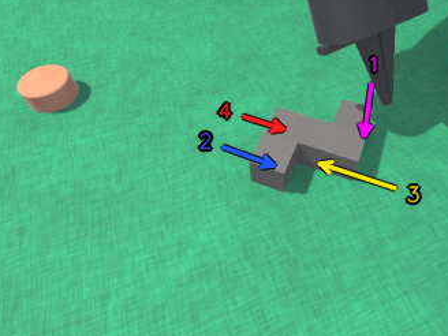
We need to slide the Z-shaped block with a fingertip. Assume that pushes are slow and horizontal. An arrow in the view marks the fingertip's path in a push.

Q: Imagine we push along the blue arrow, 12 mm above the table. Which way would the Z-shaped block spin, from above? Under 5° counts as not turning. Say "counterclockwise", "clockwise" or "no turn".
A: counterclockwise
